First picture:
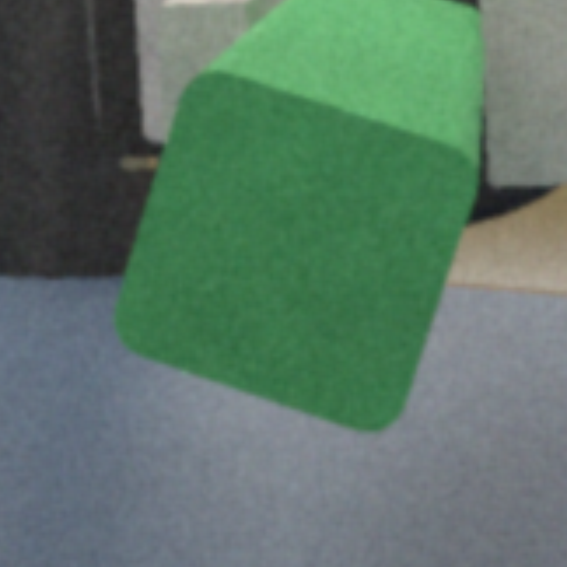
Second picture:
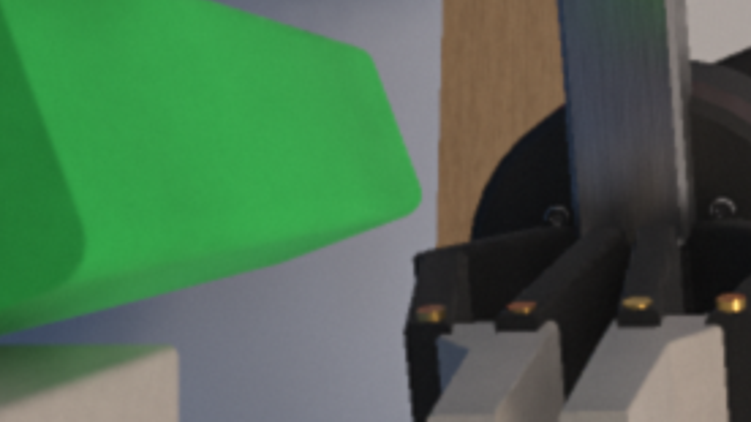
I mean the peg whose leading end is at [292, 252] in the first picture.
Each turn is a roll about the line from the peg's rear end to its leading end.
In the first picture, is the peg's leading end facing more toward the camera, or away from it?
Toward

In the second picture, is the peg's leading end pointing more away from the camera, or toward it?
Away

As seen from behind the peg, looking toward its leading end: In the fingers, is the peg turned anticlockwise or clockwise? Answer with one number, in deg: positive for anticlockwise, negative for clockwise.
21
